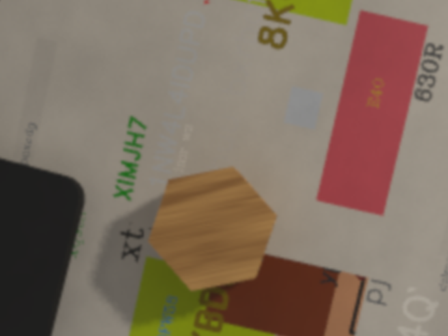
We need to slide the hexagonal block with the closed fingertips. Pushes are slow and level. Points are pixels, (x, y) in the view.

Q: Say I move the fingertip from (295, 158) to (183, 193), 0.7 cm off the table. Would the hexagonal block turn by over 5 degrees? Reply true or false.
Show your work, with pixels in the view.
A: In the view, it goes mostly left.
The center of mass is at (216, 227).
The push's line passes above the center of mass.
Pushing left, above the center of mass, turns it counterclockwise.
Answer: true
